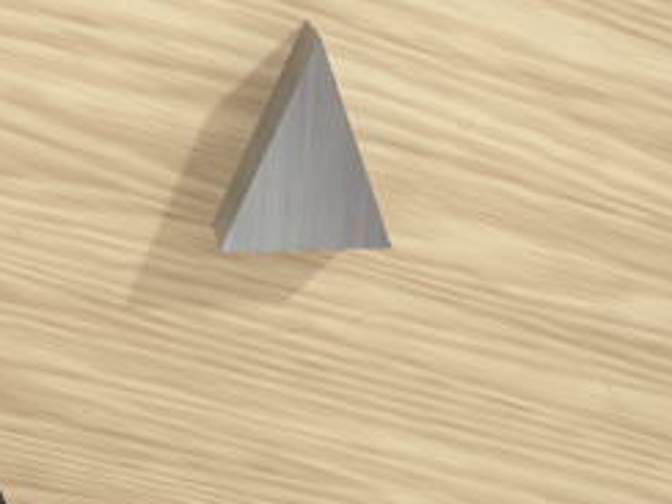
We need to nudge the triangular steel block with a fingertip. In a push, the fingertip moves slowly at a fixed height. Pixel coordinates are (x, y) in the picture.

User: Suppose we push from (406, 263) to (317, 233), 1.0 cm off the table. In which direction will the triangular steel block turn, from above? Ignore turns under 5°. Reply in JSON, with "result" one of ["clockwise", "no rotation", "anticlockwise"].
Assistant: {"result": "no rotation"}
